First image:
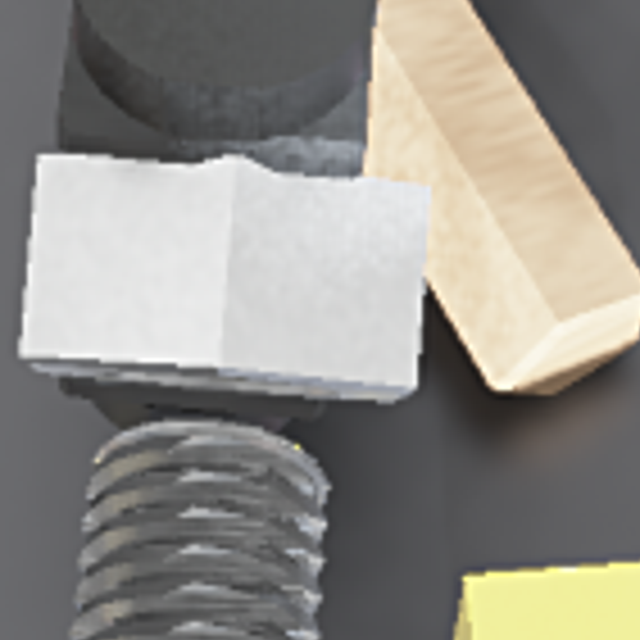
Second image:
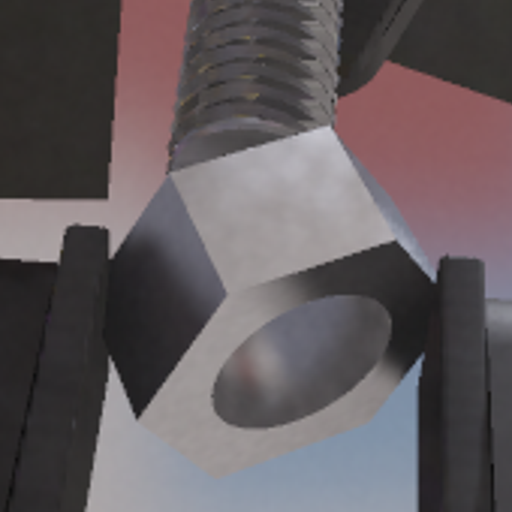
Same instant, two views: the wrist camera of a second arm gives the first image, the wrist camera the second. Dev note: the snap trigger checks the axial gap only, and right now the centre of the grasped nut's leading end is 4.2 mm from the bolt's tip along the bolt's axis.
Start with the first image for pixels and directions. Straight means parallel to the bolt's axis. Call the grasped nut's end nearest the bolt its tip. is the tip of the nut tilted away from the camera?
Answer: yes
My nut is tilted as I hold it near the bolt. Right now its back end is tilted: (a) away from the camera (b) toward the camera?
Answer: b
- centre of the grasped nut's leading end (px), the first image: (216, 383)
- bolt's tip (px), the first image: (209, 472)
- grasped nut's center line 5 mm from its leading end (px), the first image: (226, 265)
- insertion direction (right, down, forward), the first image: [-0.08, 0.83, -0.55]
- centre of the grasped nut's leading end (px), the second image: (242, 241)
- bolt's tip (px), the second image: (248, 182)
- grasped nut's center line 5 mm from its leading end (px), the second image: (277, 311)
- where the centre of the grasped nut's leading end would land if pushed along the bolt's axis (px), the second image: (248, 183)
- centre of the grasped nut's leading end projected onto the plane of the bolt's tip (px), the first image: (208, 472)
